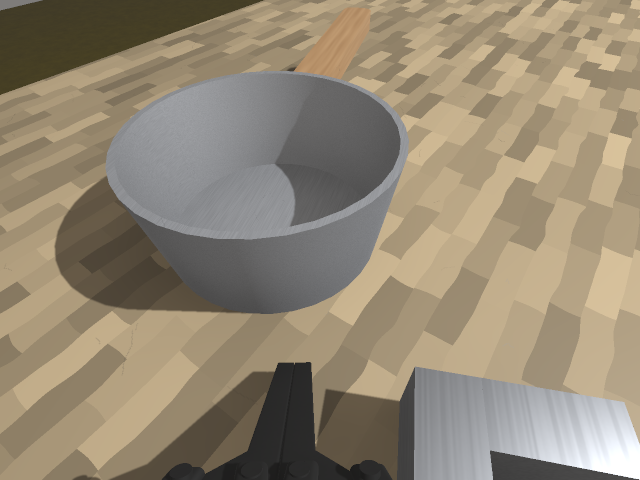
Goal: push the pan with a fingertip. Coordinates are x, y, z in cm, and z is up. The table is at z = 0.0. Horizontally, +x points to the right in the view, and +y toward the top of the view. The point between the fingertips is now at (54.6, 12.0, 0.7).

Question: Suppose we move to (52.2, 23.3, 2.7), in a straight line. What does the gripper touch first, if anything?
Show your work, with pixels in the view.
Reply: Path of the gripper's tip: (294, 384) to (257, 163)
Height above the table: 0.7 cm to 2.7 cm
After 2.8 cm, a finger hits the pan at (268, 295).
Answer: The pan
